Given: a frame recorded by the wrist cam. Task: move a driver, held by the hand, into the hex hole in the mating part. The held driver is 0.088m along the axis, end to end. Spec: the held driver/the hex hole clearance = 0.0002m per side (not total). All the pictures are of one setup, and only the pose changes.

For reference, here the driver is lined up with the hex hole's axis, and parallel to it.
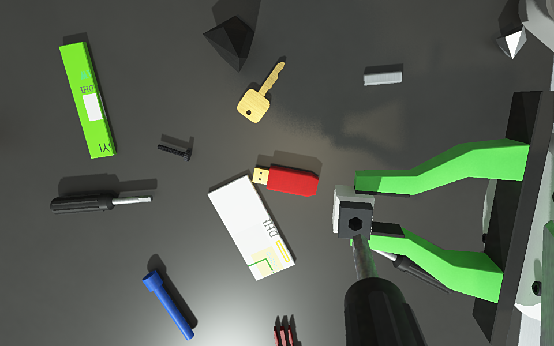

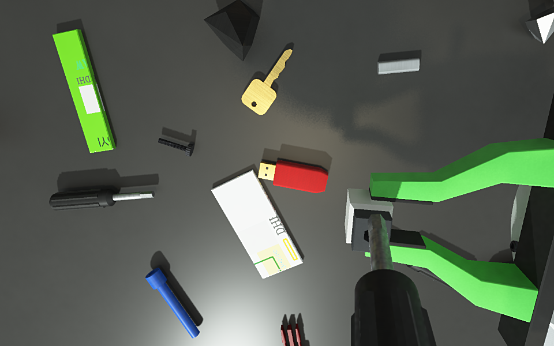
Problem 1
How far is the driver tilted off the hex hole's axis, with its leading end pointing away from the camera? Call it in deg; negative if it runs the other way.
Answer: -4
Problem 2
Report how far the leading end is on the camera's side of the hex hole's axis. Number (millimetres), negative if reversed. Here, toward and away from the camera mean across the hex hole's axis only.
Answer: 6.4
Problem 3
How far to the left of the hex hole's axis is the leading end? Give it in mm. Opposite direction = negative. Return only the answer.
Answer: -2.7

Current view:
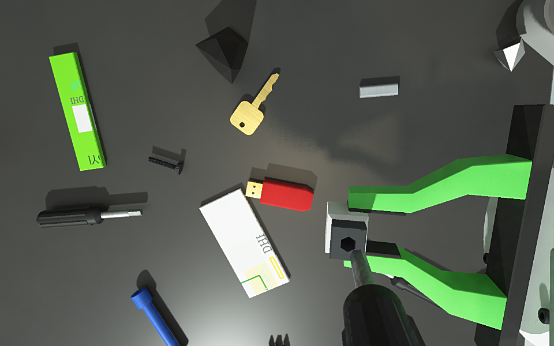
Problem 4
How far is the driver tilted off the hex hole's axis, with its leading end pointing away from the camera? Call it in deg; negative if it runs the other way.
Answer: 3
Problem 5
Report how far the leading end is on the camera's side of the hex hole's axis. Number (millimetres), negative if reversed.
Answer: -2.4
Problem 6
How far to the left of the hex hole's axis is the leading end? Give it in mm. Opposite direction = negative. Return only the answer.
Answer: -2.5

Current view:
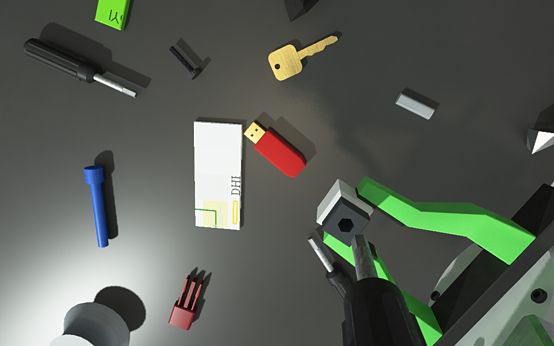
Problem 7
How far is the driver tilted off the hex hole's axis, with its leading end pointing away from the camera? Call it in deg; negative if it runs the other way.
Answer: 0
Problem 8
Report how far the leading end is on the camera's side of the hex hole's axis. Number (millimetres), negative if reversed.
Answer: -3.1
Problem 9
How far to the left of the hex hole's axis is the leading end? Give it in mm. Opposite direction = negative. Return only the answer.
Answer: -3.5

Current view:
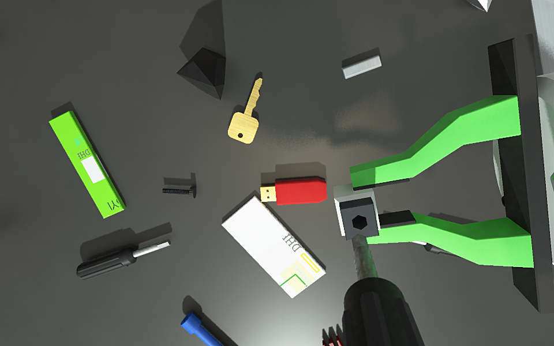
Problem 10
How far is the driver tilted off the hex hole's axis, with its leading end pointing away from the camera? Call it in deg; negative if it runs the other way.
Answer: 0
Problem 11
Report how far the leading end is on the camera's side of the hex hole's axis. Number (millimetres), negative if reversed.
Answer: -2.1
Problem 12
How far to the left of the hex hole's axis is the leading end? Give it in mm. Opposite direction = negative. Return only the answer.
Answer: 1.7

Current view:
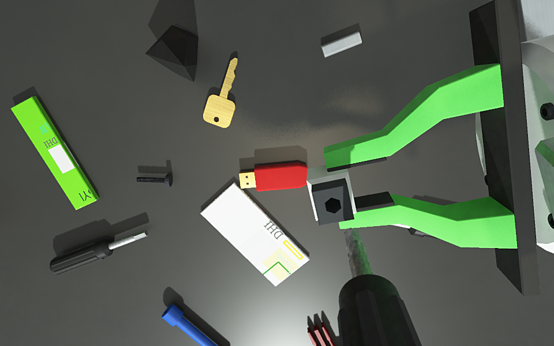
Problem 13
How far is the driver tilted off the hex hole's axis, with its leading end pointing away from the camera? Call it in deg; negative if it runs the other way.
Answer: 0
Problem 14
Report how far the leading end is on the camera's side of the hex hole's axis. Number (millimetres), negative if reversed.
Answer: -10.4
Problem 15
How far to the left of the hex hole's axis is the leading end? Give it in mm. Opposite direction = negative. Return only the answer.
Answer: -4.2

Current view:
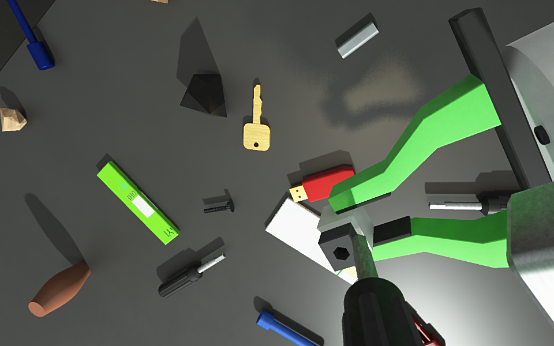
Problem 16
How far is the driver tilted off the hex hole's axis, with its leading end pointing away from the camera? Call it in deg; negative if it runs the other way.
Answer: 11
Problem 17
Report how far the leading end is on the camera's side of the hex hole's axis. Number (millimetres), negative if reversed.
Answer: 7.1
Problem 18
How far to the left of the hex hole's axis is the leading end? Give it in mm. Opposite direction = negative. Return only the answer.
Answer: -5.2

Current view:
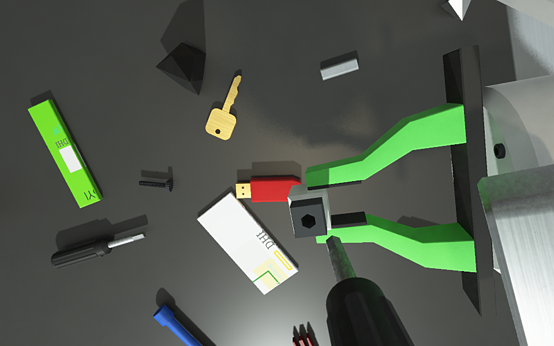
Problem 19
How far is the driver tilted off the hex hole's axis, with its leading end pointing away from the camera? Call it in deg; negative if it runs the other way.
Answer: 1
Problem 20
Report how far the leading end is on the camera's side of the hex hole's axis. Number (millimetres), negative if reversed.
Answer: -2.7
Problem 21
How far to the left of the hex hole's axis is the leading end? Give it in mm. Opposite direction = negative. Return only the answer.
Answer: -9.0
